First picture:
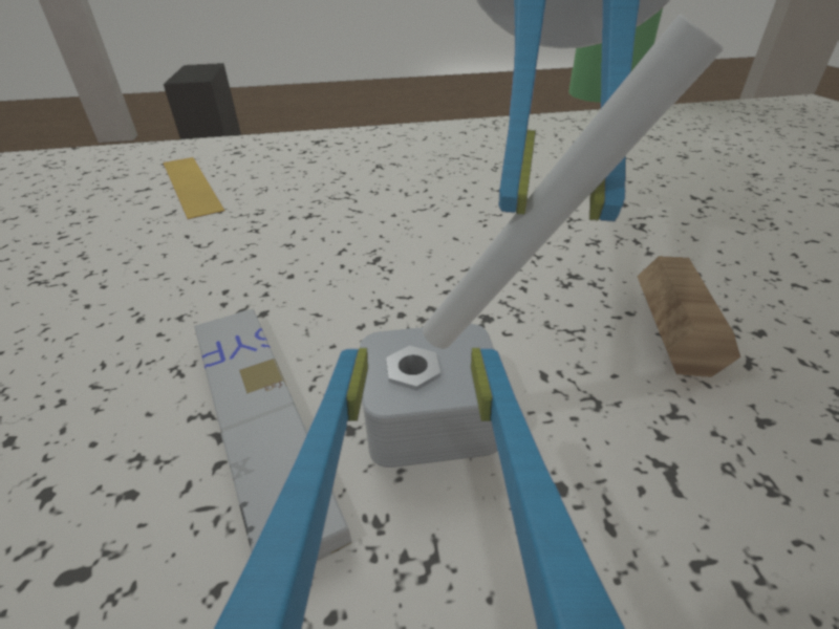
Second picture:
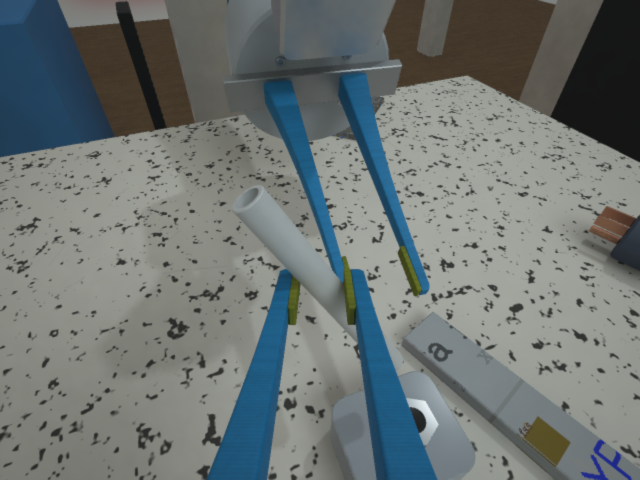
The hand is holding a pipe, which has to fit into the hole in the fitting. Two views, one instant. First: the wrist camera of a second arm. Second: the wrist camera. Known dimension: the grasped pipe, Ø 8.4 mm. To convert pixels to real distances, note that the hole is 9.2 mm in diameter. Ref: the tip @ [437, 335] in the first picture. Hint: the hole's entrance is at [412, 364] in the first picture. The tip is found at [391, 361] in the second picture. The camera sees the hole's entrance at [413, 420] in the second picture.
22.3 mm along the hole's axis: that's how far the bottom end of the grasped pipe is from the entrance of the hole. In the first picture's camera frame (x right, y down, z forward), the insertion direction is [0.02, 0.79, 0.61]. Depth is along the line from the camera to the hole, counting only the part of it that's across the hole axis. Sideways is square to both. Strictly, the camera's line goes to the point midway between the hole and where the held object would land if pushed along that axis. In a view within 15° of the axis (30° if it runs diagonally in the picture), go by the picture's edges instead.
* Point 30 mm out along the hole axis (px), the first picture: [409, 281]
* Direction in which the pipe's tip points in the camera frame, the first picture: [-0.48, 0.60, 0.64]
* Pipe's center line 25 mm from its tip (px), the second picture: [357, 323]
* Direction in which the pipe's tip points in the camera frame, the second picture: [0.51, 0.64, 0.58]
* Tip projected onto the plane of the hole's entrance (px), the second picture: [383, 390]
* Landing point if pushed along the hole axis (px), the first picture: [436, 396]
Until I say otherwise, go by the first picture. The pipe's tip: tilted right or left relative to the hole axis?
Left
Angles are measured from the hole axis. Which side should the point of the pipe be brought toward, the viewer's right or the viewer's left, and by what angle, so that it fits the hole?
The viewer's right, 30°
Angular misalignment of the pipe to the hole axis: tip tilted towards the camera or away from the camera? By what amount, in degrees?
9 deg away
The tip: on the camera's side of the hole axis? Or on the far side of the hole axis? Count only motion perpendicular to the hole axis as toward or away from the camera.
Camera's side
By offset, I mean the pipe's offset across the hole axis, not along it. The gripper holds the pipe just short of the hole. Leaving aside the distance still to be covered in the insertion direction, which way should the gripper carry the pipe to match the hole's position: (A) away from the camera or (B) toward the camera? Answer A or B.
A
